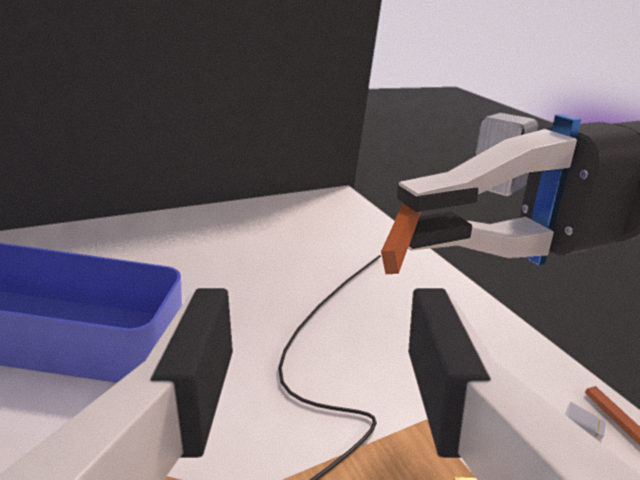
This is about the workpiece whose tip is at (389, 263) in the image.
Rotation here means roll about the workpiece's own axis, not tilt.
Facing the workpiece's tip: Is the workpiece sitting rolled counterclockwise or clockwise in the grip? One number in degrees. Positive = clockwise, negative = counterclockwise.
-15
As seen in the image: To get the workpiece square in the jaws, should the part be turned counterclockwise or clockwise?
Clockwise
